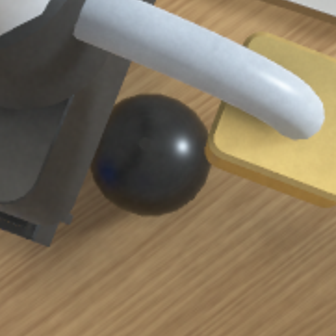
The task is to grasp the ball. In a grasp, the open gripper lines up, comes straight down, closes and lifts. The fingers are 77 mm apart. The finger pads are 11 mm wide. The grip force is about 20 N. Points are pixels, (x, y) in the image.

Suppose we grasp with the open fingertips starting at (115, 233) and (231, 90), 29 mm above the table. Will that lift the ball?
Yes
